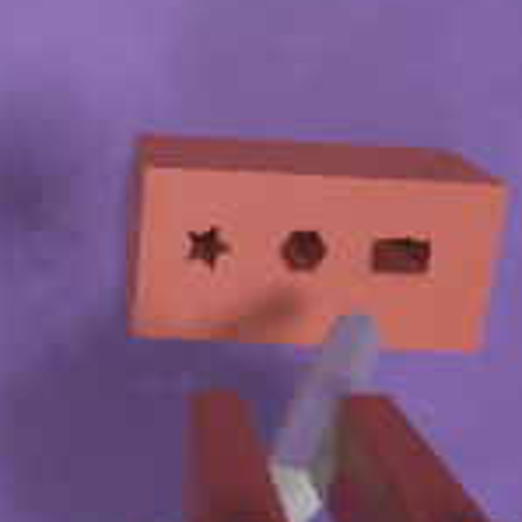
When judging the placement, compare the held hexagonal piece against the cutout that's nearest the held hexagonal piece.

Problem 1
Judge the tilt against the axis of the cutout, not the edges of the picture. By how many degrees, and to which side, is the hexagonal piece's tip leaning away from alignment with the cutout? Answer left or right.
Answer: 23 degrees, right
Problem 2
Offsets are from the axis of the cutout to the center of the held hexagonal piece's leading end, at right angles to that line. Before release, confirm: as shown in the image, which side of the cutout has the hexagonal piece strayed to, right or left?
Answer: Left
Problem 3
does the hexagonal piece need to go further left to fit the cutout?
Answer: no
